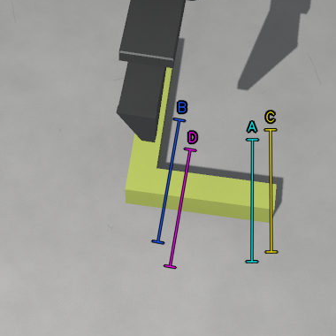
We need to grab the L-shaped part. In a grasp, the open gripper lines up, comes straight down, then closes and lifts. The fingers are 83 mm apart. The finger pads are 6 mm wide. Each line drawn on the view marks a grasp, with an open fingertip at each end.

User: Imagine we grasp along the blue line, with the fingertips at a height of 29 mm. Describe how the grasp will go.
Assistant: The fingers miss it, and close on air.
